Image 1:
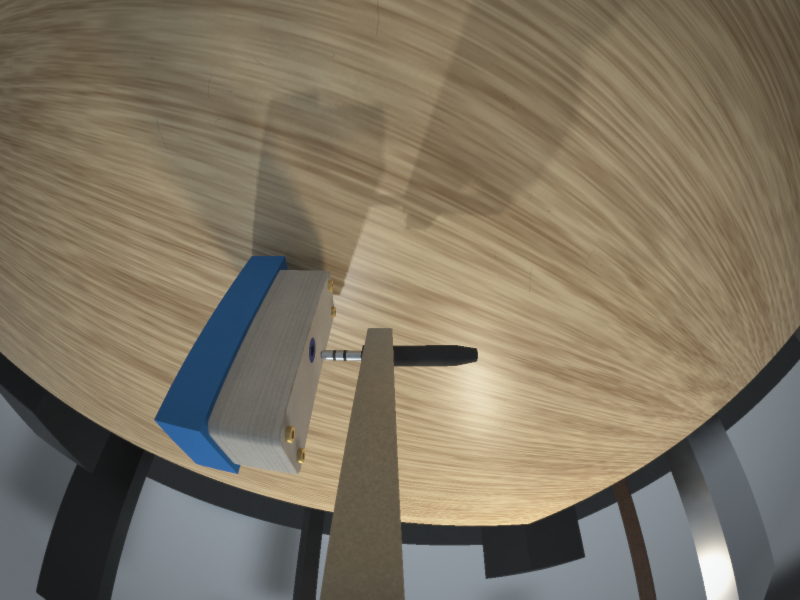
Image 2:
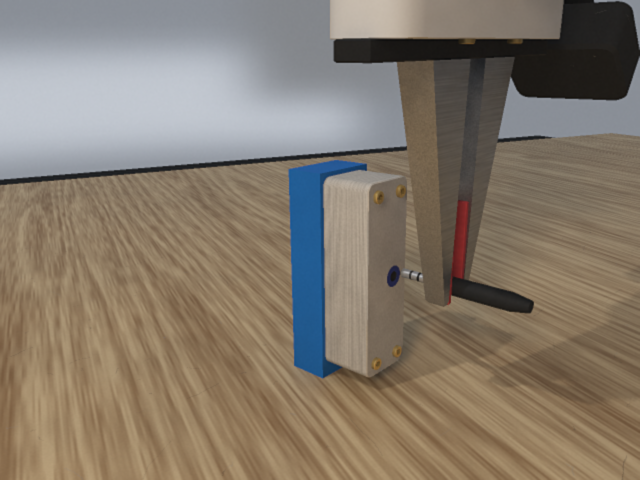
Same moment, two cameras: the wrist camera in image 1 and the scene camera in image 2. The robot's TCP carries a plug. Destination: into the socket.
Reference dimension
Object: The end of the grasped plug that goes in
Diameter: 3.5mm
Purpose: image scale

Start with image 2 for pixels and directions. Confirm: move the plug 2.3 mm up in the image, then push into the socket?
No. That move goes the wrong way. Shift the plug 2.3 mm down in the image. Then push it straight in.
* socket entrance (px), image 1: (312, 350)
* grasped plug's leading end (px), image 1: (321, 354)
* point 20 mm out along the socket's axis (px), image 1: (370, 353)
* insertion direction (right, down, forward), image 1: [-1.00, -0.03, -0.02]
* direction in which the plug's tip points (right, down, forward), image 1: [-1.00, 0.00, -0.01]
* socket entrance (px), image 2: (393, 276)
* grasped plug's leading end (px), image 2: (402, 272)
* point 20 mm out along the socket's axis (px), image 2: (437, 287)
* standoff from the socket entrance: 3.7 mm
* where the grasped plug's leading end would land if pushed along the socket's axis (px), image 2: (394, 270)
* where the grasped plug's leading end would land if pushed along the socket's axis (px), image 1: (310, 354)
